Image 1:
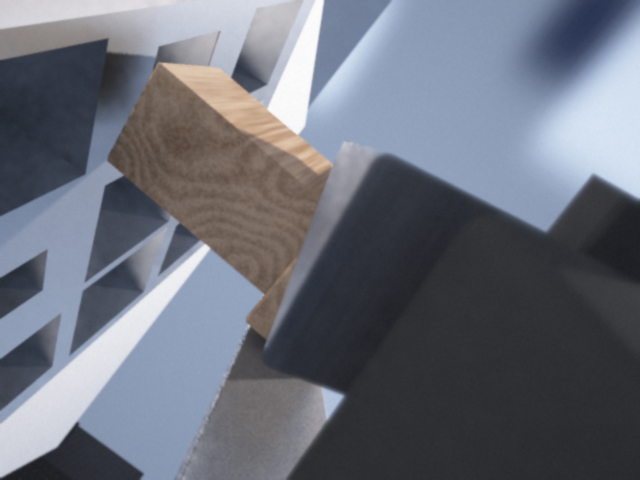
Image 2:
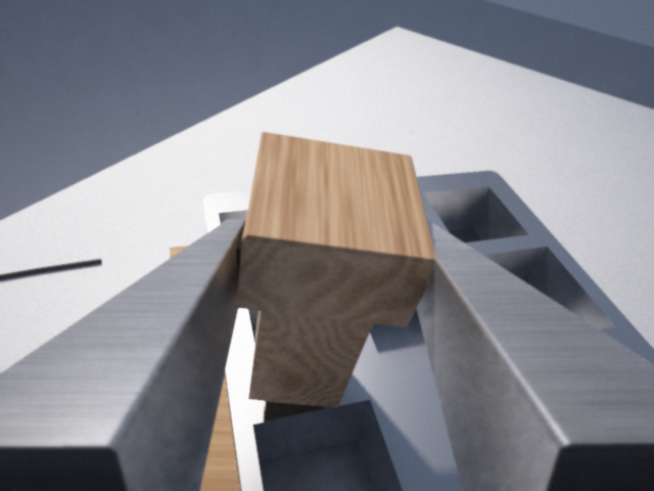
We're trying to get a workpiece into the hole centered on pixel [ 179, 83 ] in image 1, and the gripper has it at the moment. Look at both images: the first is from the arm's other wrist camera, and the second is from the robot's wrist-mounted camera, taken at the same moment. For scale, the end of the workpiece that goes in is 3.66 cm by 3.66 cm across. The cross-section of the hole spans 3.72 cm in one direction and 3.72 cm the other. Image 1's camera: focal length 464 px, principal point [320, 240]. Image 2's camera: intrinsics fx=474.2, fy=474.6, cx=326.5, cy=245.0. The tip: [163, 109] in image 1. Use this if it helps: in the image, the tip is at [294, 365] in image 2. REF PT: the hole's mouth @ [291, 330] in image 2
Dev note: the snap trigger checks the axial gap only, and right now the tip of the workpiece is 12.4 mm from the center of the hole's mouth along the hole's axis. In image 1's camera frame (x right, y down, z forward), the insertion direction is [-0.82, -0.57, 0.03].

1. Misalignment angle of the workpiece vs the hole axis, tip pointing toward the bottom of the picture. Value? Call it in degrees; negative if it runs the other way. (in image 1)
-5
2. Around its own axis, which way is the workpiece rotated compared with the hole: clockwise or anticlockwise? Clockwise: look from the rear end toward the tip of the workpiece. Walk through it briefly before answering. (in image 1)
Across its tip, its midline runs from [141, 148] to [187, 66]
Matched to the hole, that would run from [149, 145] to [179, 67]
So it's rolled about 15° clockwise
Final answer: clockwise
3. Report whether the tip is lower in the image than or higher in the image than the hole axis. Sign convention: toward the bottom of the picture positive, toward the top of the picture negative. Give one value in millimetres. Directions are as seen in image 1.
11.0
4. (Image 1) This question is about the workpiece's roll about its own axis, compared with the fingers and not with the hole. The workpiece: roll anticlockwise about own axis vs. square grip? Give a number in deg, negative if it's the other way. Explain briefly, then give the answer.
Across its tip, its midline runs from [141, 148] to [187, 66]
Square in the fingers, that would run from [141, 148] to [187, 66]
So it's rolled about 0°
Final answer: 0
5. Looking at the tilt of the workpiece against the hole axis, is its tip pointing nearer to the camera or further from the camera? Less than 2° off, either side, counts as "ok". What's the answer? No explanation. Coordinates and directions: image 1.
ok
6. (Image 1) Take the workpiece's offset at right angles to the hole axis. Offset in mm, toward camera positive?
25.5 mm
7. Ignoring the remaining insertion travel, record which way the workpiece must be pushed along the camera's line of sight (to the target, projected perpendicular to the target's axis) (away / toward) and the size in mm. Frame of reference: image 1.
Away, 25.5 mm
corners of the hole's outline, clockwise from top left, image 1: [159, 47], [219, 32], [194, 109], [137, 135]
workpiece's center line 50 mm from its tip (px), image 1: [276, 205]
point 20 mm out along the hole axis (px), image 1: [221, 112]
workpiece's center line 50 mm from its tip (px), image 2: [314, 290]
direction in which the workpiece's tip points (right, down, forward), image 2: [-0.19, 0.71, 0.68]
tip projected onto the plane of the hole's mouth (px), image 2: [293, 380]
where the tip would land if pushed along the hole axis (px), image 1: [133, 88]
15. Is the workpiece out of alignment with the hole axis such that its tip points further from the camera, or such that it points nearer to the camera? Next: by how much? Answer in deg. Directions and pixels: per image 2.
0°
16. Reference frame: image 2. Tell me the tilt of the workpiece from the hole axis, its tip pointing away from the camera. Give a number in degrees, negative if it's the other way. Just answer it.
0
